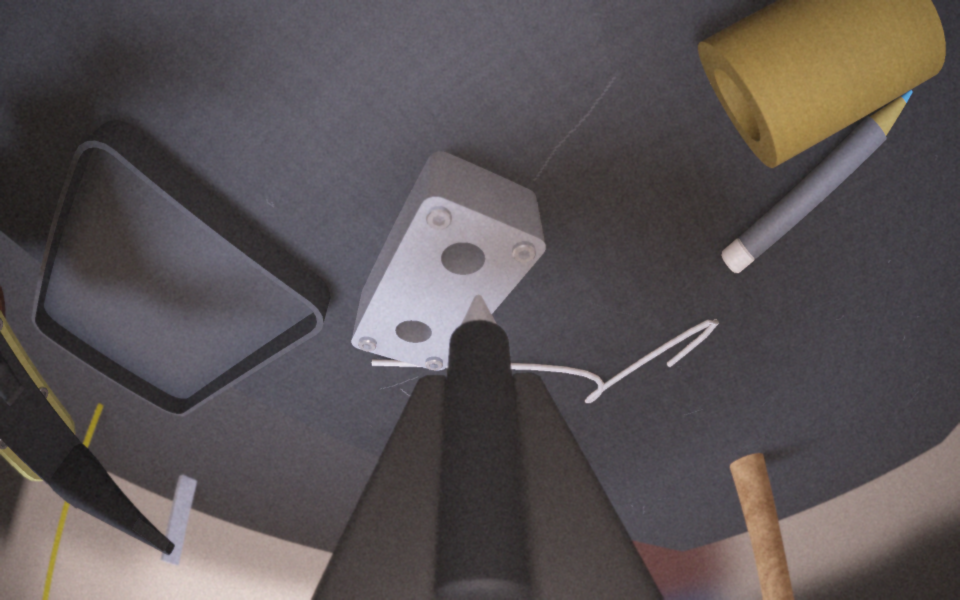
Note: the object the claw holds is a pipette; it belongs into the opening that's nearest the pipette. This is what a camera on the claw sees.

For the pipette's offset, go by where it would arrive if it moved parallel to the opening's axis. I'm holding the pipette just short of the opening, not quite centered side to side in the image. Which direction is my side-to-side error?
Rightward.

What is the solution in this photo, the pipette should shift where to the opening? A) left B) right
A

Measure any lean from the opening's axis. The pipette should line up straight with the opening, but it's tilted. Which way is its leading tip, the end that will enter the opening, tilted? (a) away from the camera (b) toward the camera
a

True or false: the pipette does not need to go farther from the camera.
True

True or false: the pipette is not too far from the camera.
False

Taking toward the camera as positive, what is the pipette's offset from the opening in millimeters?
-4.4 mm
